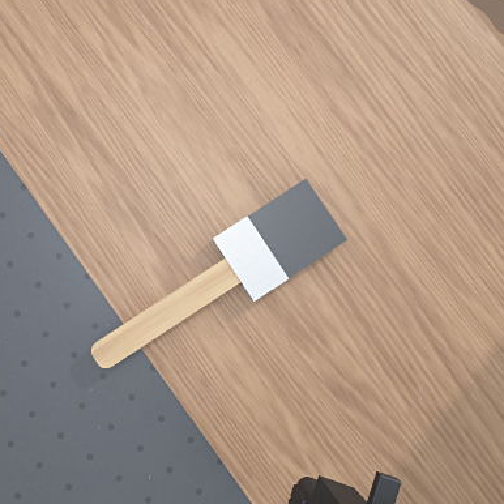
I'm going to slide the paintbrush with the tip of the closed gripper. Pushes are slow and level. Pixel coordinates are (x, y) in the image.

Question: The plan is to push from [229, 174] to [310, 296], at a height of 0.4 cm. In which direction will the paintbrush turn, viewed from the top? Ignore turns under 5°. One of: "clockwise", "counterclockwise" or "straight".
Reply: clockwise
